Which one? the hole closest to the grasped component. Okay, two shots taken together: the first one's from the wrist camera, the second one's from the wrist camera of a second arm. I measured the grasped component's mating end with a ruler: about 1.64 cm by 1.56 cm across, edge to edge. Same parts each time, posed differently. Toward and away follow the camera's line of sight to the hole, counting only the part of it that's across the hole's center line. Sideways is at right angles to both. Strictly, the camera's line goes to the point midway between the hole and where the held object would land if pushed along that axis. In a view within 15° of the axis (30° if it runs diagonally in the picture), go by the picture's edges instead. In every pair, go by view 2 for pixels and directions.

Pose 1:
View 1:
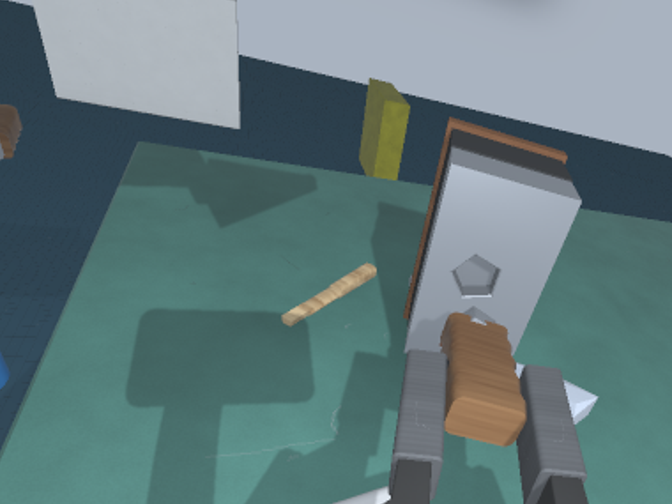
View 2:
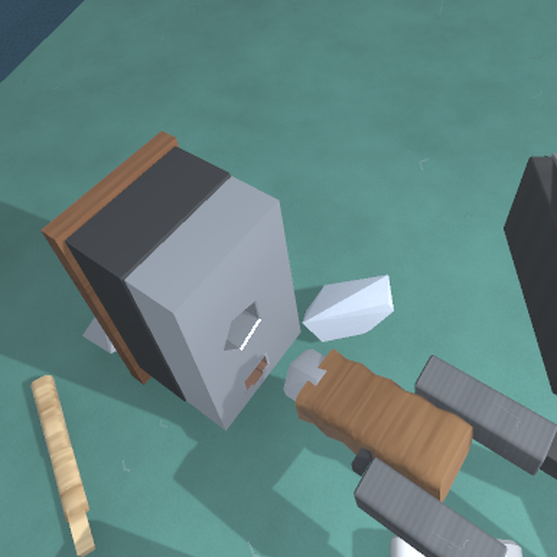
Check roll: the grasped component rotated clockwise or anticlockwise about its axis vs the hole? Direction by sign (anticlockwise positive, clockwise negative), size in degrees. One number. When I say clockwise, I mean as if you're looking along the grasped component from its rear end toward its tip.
-4
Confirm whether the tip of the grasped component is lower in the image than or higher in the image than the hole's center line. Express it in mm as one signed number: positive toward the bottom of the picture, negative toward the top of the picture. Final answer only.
2.0
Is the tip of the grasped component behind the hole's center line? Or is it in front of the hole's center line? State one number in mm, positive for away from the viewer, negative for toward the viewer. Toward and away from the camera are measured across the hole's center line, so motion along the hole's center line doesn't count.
6.9

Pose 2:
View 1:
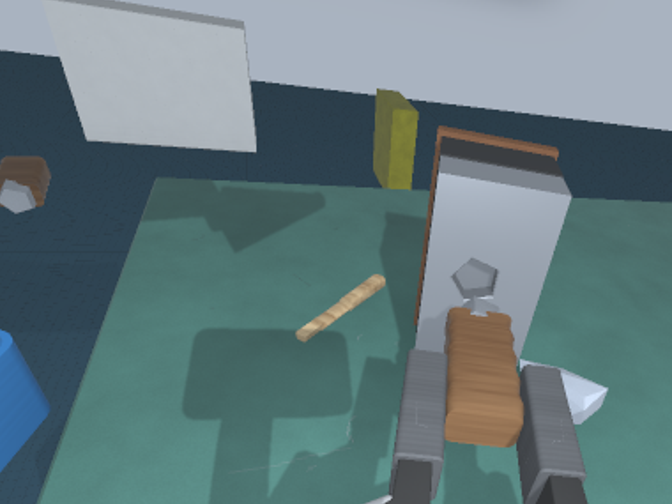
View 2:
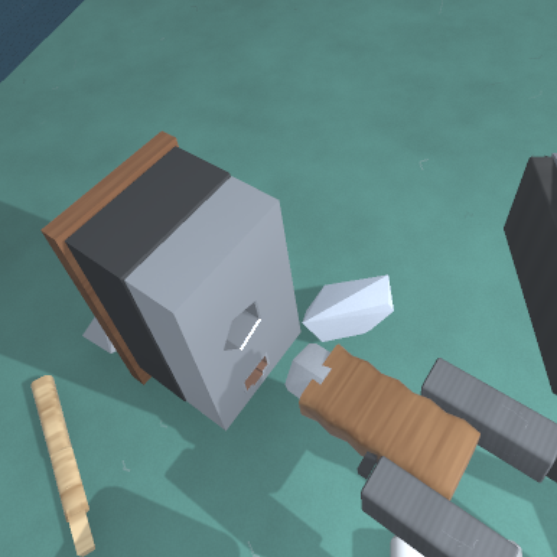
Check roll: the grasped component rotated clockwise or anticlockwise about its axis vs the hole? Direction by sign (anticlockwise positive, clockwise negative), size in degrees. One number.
0
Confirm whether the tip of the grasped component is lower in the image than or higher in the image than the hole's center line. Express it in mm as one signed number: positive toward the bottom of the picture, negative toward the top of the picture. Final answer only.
0.0
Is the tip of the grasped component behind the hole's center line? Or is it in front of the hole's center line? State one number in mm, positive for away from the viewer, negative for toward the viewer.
0.0

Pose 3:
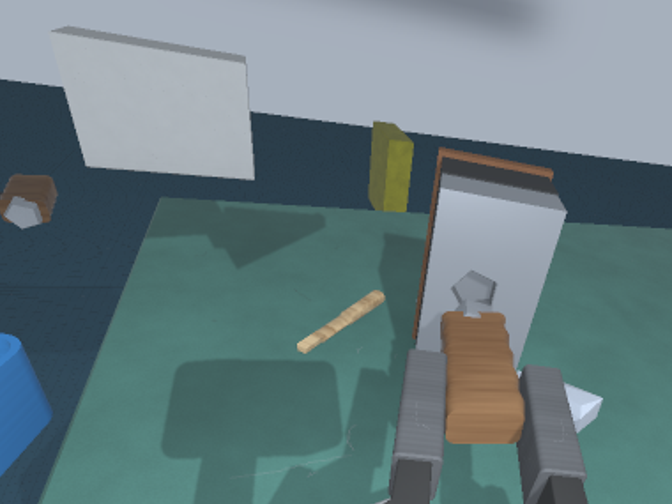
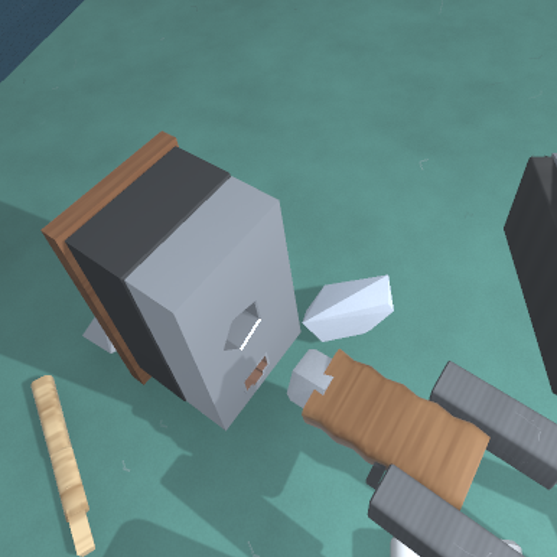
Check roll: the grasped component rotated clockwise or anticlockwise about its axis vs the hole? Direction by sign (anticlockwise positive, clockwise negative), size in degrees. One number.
7
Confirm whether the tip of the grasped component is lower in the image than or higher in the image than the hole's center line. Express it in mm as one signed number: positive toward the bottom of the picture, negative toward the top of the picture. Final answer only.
1.5
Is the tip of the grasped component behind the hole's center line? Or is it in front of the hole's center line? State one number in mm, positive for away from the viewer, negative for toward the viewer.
-5.0

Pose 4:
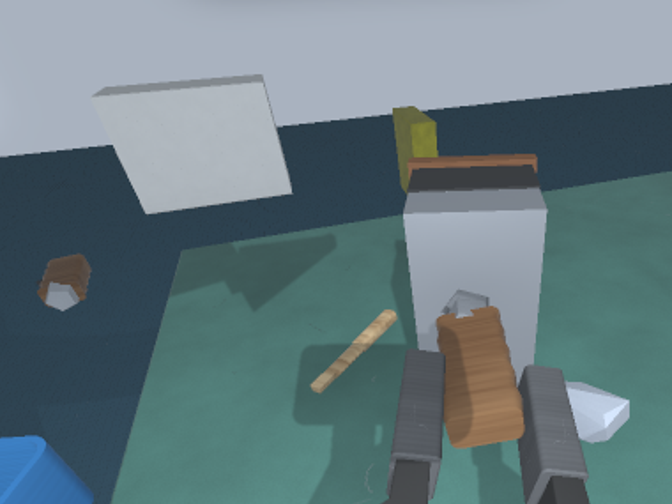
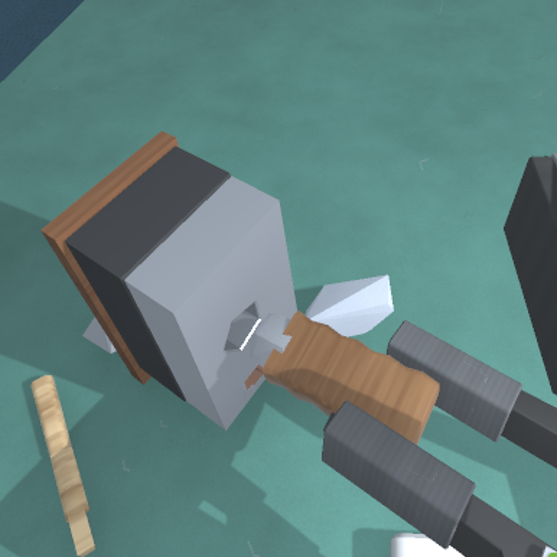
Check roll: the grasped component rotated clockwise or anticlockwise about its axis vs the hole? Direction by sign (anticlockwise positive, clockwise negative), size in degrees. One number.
8
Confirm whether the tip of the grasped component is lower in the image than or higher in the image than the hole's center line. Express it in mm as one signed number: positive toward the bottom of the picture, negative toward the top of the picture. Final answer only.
-1.6
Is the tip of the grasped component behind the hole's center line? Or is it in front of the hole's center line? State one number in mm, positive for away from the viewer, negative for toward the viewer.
-4.9

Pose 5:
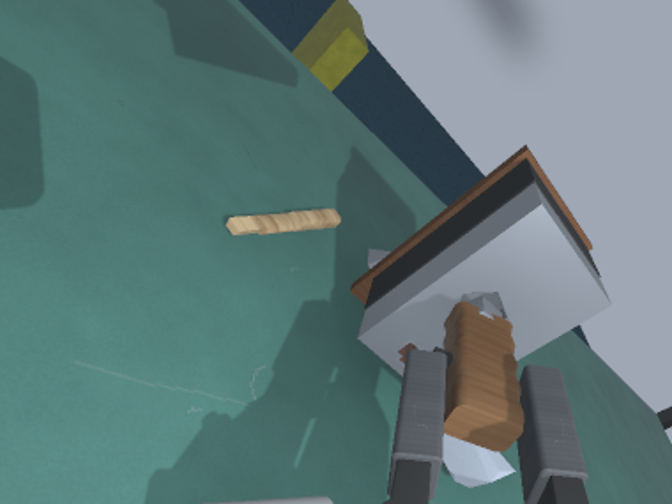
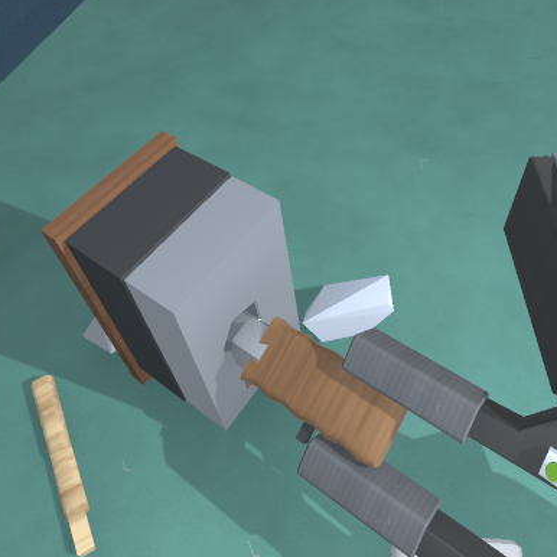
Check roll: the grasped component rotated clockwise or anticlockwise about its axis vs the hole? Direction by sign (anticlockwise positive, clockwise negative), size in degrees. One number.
24
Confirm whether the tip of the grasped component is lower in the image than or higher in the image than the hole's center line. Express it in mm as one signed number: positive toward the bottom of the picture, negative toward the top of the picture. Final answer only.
1.8
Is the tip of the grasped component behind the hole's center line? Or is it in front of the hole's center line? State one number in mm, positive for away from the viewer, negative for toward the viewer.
-0.6
